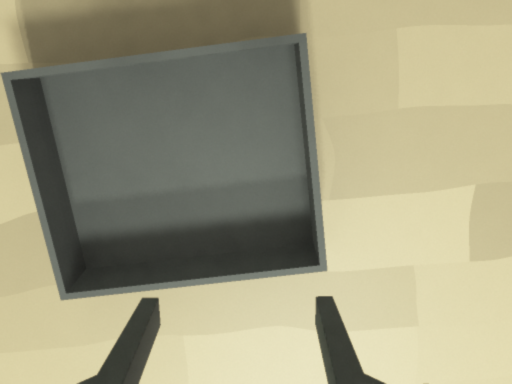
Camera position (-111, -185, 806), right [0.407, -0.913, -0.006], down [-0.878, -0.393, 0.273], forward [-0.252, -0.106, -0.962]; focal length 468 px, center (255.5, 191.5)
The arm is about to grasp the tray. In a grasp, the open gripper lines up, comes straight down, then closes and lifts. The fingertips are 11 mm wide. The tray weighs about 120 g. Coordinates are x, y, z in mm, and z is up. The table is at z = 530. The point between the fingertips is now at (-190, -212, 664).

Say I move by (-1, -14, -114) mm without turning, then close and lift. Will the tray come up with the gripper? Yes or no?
No

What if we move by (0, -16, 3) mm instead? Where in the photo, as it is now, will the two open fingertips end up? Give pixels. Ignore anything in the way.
(201, 333) and (358, 332)

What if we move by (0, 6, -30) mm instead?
(161, 267) and (293, 266)

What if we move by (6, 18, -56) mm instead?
(152, 220) and (270, 219)

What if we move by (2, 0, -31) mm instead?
(177, 267) and (309, 266)

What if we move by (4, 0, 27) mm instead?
(145, 350) and (333, 349)
